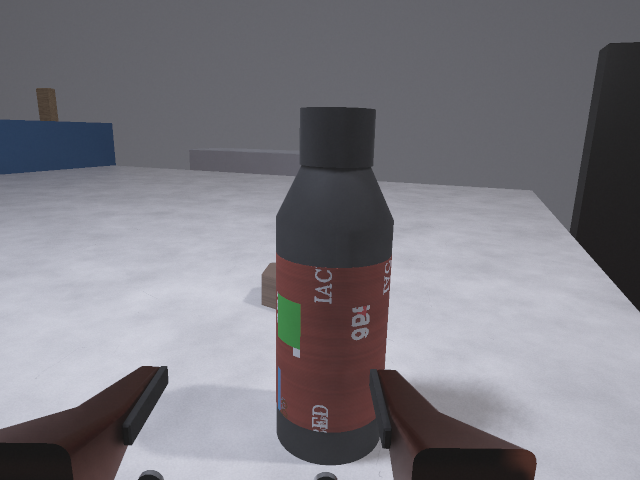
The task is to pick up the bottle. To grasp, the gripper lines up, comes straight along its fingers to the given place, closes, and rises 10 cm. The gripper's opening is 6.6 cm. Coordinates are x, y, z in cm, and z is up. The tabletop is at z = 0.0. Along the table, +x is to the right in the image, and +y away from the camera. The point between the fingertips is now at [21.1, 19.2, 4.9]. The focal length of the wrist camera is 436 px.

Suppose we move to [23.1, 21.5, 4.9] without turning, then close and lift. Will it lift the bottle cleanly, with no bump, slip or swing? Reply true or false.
false

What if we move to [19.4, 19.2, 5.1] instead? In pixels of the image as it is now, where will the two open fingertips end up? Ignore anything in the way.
[115, 366] and [317, 369]

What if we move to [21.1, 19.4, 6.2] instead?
[168, 334] and [370, 337]

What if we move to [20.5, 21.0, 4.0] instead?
[170, 368] and [347, 370]

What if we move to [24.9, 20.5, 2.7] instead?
[288, 409] and [466, 411]

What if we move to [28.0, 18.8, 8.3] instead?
[388, 282] and [606, 286]

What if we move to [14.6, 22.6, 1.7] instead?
[44, 396] and [202, 398]

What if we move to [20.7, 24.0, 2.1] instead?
[199, 372] and [346, 374]

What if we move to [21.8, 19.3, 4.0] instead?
[193, 397] and [390, 399]
